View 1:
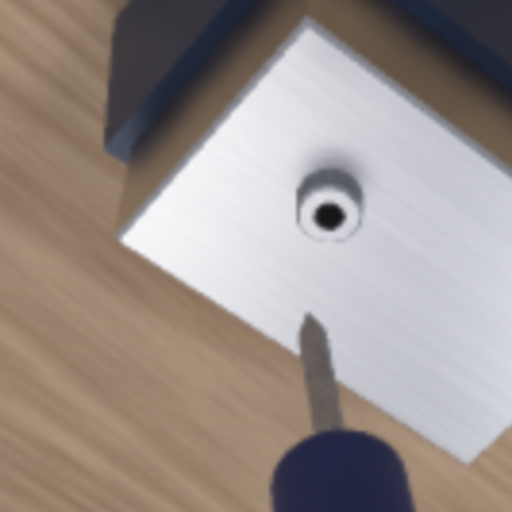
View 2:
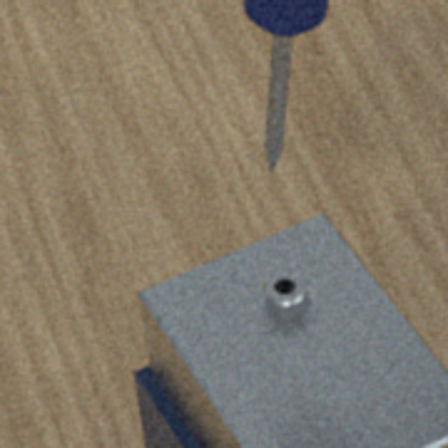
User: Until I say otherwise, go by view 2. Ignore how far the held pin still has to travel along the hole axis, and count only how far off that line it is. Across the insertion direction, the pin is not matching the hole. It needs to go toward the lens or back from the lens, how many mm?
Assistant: Toward the lens, 2.7 mm.
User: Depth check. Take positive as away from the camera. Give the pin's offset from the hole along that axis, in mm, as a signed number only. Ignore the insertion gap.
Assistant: +2.7
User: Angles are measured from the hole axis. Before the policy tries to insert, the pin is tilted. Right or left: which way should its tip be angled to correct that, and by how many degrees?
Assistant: Right, 8 degrees
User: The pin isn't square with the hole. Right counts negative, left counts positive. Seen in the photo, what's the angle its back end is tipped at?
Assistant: -8°
